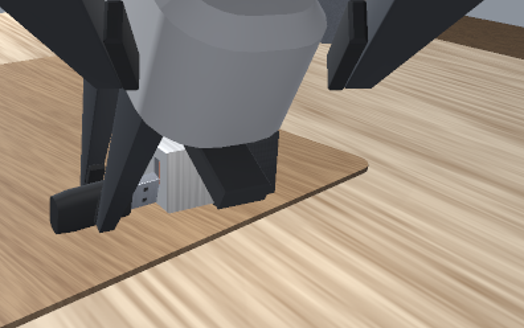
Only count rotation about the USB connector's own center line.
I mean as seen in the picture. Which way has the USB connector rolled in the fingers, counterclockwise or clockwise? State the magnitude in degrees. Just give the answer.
10 degrees counterclockwise
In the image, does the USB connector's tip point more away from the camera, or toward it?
away
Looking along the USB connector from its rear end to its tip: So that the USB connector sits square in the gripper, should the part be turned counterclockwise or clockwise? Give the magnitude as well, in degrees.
10 degrees clockwise
